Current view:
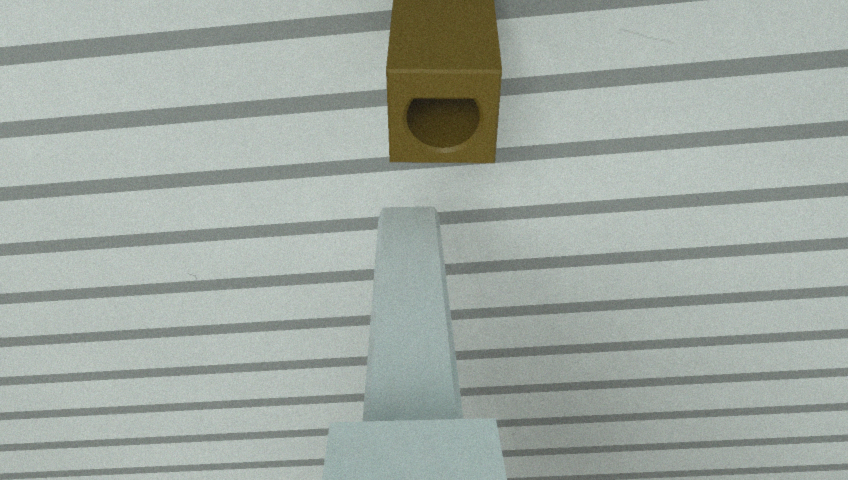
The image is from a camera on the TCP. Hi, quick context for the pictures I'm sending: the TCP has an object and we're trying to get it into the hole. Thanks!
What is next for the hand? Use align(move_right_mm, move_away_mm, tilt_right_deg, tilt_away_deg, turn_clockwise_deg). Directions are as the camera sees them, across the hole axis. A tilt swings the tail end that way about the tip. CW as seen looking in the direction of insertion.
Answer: align(4.9, -19.1, -2, 19, 1)
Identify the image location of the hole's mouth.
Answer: (443, 119)
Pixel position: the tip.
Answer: (408, 223)
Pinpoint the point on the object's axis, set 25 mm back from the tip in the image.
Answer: (410, 293)
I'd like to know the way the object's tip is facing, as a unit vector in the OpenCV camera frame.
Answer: [-0.03, -0.39, 0.92]
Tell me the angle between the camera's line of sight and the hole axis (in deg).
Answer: 34°
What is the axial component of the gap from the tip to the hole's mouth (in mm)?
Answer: 1.3 mm
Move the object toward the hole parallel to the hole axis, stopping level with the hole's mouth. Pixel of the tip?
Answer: (409, 218)
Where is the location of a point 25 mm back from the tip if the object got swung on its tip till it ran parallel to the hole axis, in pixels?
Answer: (403, 343)
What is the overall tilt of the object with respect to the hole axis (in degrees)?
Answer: 20°
